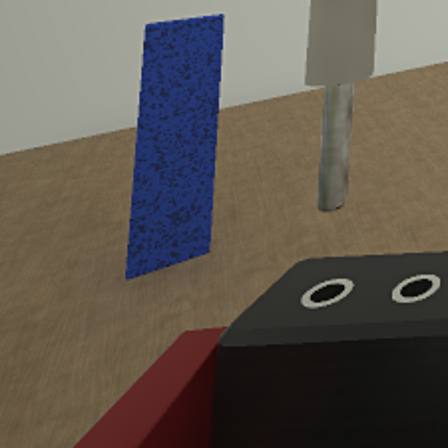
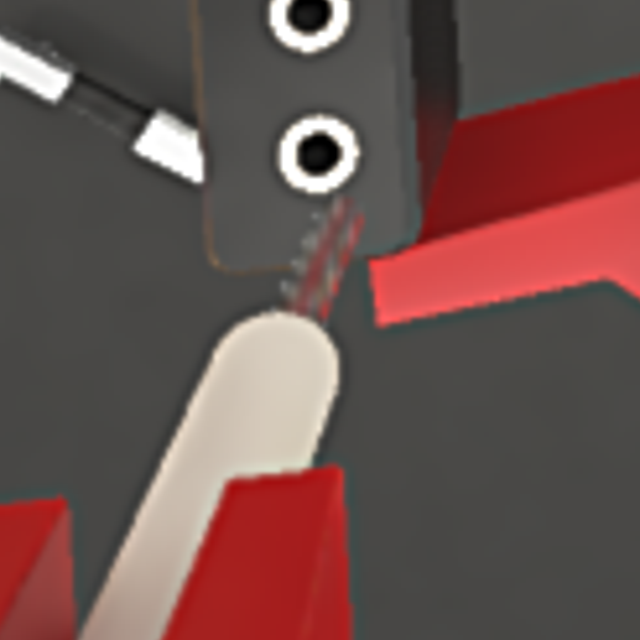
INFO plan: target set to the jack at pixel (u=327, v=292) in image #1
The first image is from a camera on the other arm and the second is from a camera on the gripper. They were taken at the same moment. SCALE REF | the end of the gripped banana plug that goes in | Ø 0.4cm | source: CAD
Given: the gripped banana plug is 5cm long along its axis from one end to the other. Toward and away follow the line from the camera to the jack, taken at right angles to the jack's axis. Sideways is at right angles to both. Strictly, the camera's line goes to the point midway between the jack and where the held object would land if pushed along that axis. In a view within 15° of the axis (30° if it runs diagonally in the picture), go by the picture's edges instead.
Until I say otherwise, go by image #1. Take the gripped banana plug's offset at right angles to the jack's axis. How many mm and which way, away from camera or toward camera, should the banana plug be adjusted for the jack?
7 mm away from the camera.
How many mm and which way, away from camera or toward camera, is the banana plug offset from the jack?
7 mm toward the camera.
